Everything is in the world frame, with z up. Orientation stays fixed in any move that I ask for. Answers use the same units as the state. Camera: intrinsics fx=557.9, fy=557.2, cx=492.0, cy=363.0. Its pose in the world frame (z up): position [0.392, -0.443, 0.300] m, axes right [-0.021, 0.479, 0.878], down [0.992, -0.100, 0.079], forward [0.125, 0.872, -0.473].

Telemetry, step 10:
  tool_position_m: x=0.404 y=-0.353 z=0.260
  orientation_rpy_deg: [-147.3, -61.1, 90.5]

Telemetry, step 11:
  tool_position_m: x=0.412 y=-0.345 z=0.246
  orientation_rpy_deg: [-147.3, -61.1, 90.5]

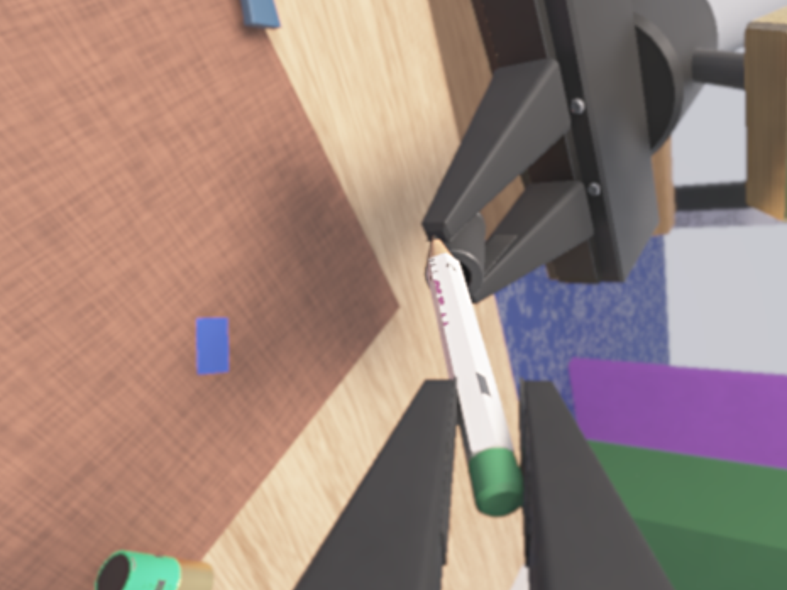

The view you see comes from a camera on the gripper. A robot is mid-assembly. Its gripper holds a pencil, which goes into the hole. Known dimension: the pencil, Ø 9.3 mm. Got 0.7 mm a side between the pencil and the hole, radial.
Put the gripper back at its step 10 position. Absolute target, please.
x=0.404 y=-0.353 z=0.260
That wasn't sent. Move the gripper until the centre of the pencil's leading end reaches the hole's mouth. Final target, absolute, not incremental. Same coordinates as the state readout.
x=0.424 y=-0.336 z=0.247
